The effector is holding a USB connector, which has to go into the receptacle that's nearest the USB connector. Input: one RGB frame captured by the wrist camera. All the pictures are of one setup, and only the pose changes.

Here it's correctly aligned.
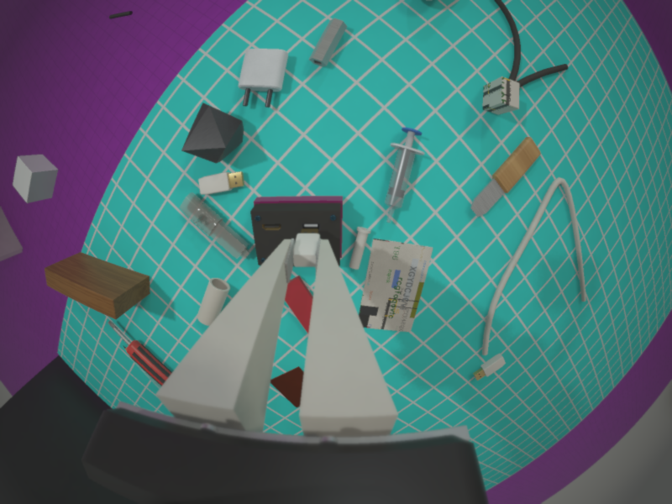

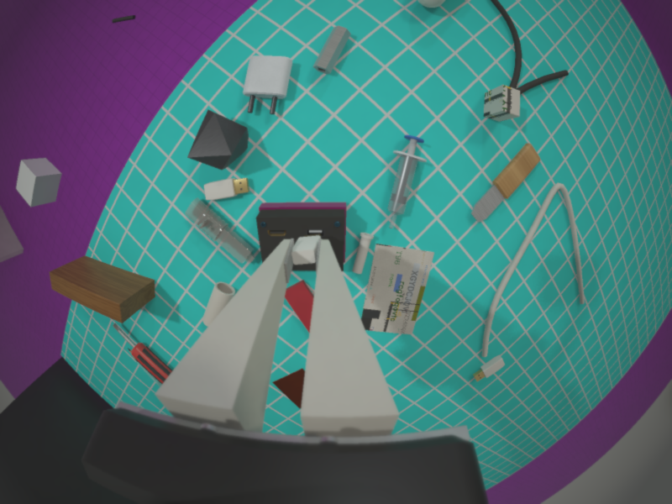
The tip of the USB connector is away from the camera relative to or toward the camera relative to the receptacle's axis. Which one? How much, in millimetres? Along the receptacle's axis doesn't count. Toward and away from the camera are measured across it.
Toward, 1.5 mm
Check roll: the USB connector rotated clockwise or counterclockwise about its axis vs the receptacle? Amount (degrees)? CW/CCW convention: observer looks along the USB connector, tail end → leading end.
Counterclockwise, 7.5°
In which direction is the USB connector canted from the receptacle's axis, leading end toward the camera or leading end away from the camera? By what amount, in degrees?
Away, 9.5°
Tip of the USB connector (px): [312, 237]
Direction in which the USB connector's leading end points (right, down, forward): [0.07, -0.35, 0.94]

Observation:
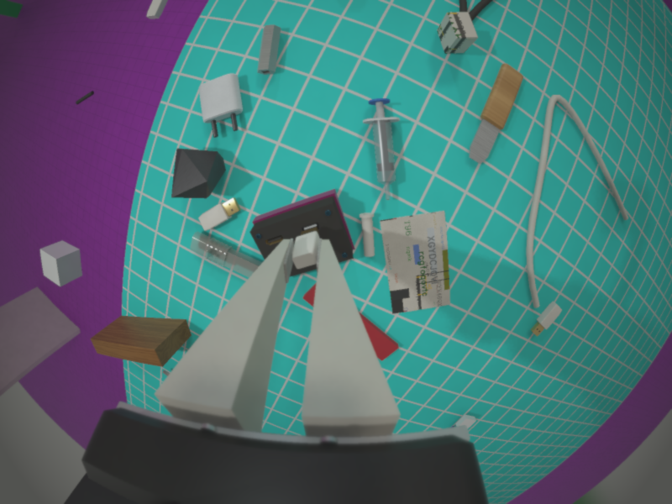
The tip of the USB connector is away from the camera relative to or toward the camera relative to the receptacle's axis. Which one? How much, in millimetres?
Away, 0.1 mm
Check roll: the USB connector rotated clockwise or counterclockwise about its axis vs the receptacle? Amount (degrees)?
0.0°
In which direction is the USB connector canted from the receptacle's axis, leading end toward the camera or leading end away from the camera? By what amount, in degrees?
Away, 0.1°
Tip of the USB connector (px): [310, 231]
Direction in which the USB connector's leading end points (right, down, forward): [0.01, -0.51, 0.86]
